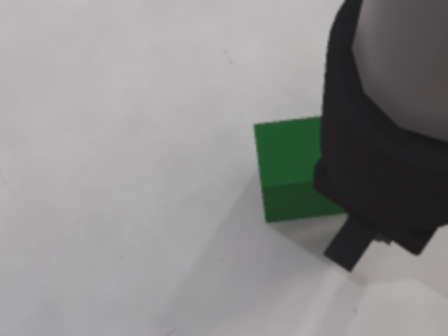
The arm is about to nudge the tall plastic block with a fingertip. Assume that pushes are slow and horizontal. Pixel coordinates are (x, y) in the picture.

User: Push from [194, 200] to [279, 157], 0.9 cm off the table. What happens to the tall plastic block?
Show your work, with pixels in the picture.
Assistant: In the picture, it goes mostly right.
The center of mass is at [309, 170]. Projected to the push's height, it's at [308, 184].
The push's line passes above the center of mass.
Pushing right, above the center of mass, turns it clockwise.
Answer: It slides, and turns clockwise by about 40° (seen from above).
